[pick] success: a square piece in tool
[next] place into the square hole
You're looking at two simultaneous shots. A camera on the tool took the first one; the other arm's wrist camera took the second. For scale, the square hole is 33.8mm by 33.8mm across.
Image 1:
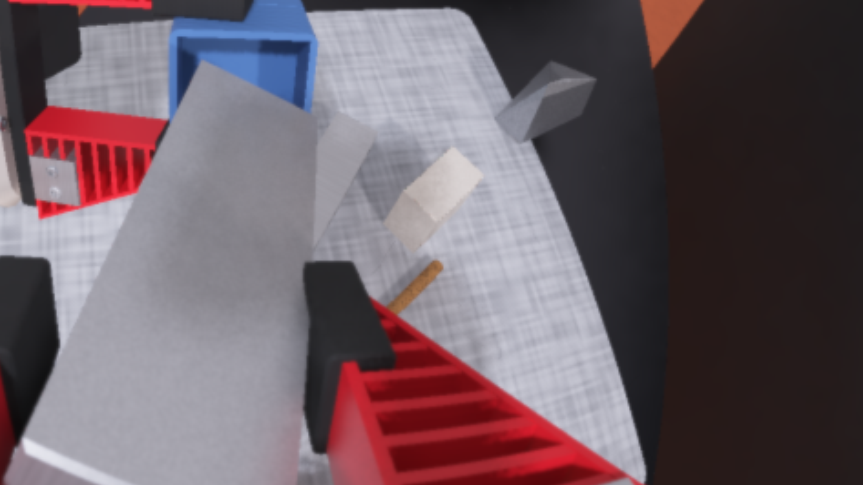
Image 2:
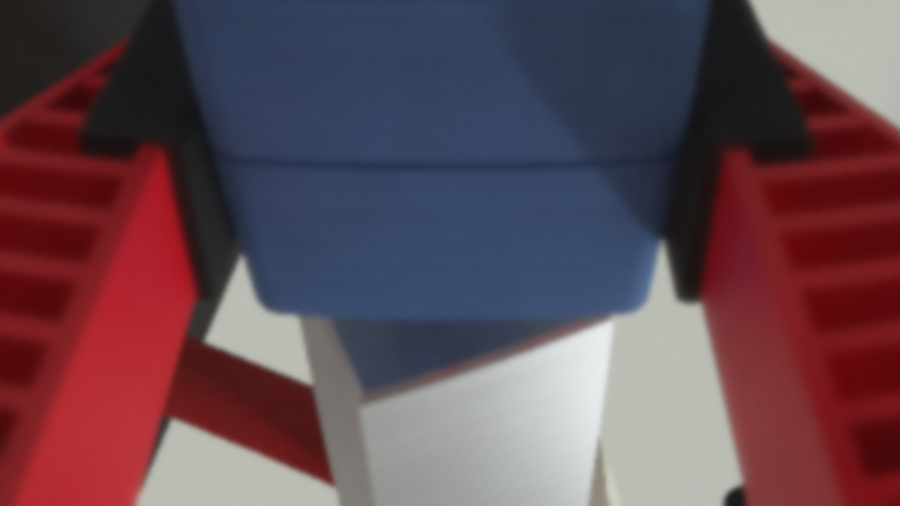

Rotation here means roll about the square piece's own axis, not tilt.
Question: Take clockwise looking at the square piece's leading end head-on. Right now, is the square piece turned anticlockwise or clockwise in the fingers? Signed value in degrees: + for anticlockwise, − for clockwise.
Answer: 23

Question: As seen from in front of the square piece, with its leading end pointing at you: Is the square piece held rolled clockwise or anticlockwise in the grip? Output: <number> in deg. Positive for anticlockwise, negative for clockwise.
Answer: 23

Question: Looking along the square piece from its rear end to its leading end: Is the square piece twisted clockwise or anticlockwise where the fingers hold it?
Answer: clockwise
